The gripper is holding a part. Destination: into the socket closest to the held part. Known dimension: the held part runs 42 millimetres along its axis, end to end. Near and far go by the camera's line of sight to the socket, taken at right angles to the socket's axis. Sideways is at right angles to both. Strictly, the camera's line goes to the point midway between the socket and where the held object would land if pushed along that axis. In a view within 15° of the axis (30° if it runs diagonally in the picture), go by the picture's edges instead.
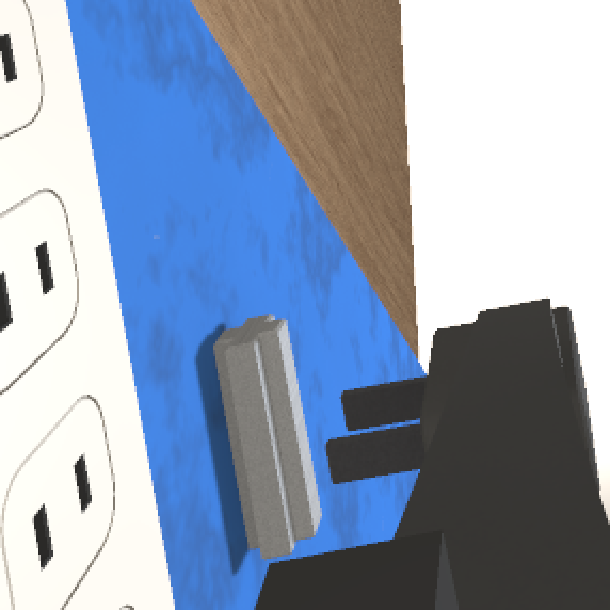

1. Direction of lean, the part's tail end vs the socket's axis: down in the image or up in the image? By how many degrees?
Down, 1 degree
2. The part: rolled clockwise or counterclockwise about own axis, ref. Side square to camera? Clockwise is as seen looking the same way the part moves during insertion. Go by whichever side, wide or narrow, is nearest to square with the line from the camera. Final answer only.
Counterclockwise
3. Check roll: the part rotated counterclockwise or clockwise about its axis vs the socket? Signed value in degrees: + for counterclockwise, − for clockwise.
3
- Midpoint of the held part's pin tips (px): [336, 435]
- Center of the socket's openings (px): [63, 508]
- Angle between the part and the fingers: 90 degrees
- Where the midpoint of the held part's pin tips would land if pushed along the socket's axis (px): [66, 488]
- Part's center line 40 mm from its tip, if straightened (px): [572, 389]
